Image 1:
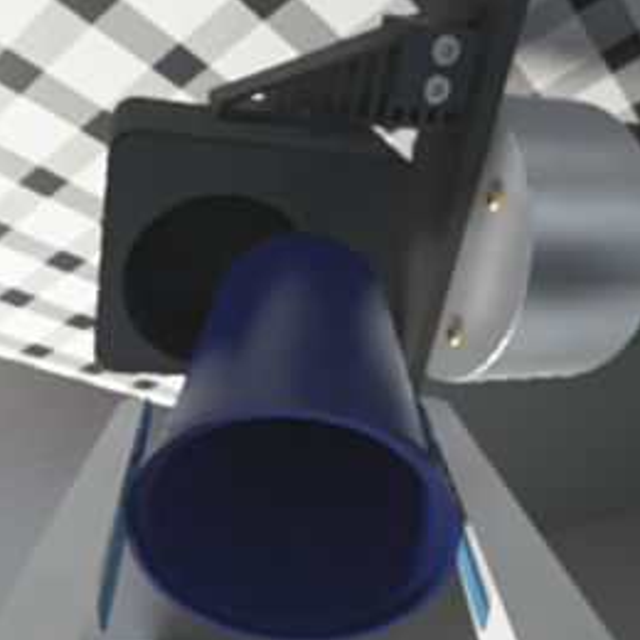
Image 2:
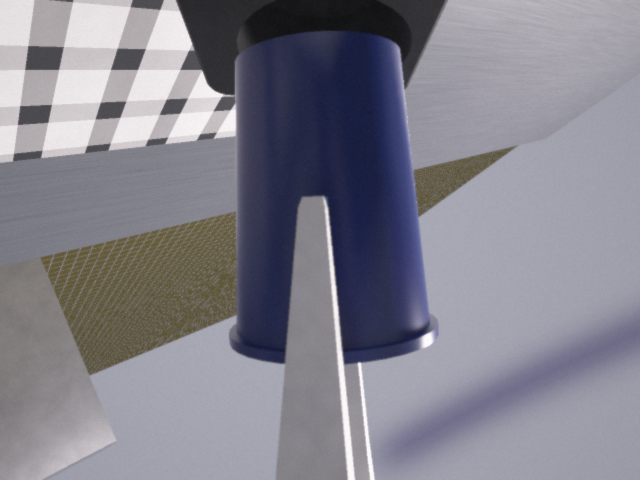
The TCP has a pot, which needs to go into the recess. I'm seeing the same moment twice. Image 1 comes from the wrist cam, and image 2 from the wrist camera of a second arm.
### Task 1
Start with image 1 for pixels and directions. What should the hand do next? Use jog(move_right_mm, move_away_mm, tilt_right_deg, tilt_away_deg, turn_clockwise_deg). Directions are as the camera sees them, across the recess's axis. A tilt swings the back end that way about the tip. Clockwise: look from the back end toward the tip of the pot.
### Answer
jog(-13.5, -3.9, 14, 2, 0)
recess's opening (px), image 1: (220, 285)
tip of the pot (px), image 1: (300, 307)
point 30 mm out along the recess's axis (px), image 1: (240, 372)
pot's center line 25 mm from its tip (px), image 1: (296, 391)
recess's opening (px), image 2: (324, 49)
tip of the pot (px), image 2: (317, 61)
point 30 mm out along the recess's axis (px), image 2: (324, 177)
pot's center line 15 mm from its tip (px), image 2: (321, 139)
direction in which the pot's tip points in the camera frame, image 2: [-0.06, -1.00, -0.06]
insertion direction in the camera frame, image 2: [0.00, -0.99, 0.17]
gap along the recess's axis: 11.0 mm
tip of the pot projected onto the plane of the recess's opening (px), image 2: (317, 10)
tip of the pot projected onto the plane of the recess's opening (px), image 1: (289, 280)
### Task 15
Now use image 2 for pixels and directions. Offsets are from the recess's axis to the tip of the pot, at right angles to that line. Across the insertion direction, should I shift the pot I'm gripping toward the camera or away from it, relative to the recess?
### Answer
I should shift it away from the camera.
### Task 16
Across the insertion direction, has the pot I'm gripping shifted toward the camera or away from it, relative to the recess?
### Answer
It has shifted toward the camera.
